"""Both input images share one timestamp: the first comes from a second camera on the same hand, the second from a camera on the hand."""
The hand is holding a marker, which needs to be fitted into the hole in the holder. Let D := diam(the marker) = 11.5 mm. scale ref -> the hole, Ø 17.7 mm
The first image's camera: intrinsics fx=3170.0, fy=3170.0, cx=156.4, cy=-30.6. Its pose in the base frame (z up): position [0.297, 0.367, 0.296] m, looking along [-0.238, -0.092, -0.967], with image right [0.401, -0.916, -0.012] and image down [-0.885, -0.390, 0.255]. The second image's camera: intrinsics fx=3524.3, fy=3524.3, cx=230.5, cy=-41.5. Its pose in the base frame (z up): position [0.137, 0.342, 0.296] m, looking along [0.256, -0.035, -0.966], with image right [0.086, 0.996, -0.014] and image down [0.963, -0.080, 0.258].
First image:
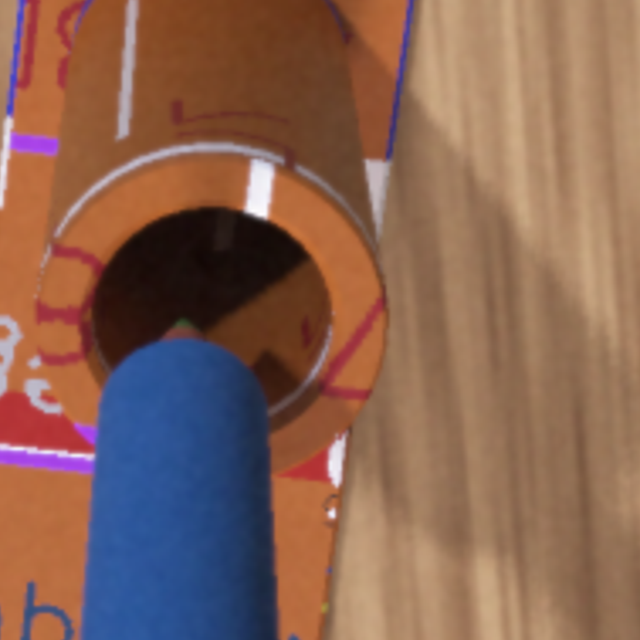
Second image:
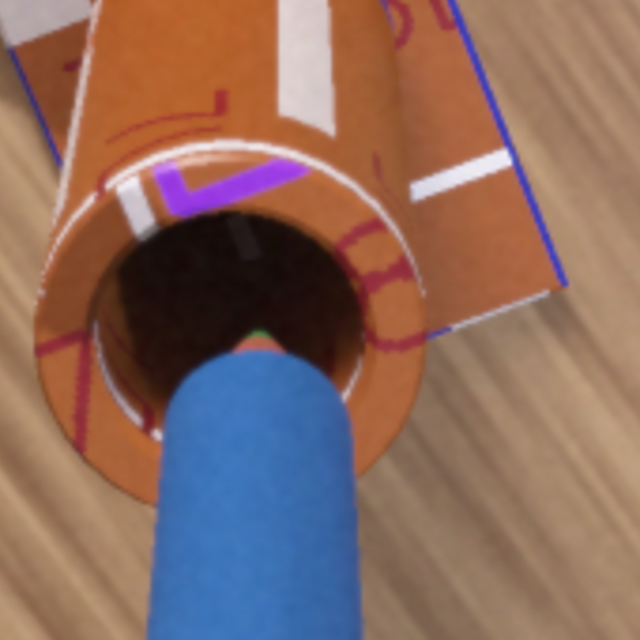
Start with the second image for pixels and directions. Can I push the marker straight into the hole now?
Yes. It's lined up and straight, so slide it straight in.
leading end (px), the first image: [184, 327]
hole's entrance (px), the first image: [211, 325]
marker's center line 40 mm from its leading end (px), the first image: [180, 569]
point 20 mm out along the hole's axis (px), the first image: [213, 433]
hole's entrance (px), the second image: [230, 343]
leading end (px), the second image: [259, 338]
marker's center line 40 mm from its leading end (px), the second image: [255, 604]
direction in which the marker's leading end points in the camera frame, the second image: [0.01, -0.26, 0.97]
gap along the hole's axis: 1.1 mm
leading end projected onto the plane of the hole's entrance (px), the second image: [259, 332]
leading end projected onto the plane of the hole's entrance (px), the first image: [184, 321]
